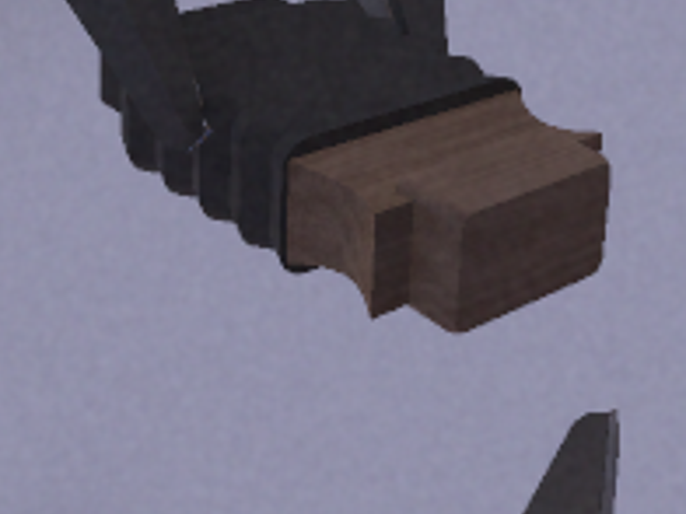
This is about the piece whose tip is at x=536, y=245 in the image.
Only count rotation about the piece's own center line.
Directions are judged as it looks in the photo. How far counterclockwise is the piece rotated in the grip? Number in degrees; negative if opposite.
18
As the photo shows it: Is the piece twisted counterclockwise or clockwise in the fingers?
counterclockwise
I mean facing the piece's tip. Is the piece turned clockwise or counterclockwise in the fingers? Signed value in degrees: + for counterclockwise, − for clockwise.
18
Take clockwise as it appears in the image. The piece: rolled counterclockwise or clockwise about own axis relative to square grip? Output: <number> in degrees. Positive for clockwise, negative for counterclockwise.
-18
